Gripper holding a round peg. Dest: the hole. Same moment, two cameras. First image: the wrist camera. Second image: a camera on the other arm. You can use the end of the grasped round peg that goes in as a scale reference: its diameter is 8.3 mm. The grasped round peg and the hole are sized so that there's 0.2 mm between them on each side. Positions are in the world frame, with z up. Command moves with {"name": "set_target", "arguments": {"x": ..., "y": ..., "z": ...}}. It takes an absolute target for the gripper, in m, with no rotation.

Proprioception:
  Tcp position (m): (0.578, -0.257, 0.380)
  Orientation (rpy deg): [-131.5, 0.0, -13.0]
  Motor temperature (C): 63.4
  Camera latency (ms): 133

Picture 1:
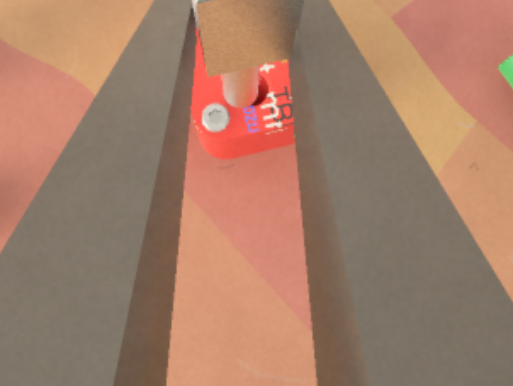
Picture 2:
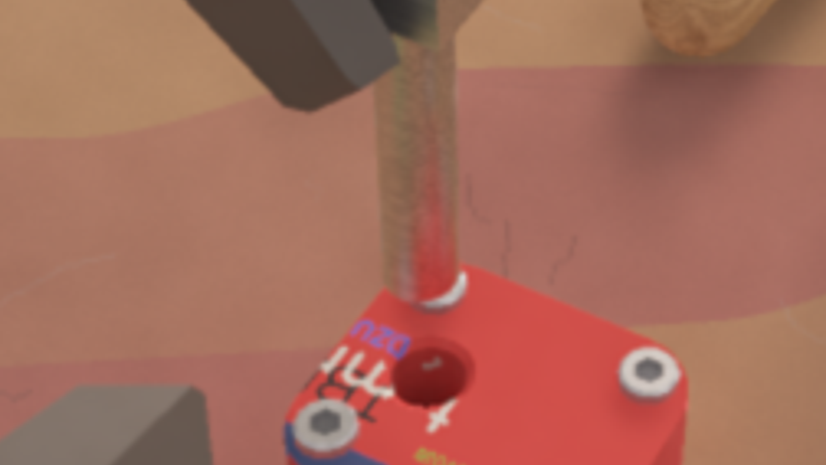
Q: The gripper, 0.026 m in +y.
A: {"name": "set_target", "arguments": {"x": 0.578, "y": -0.231, "z": 0.380}}
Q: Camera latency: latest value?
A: 133 ms
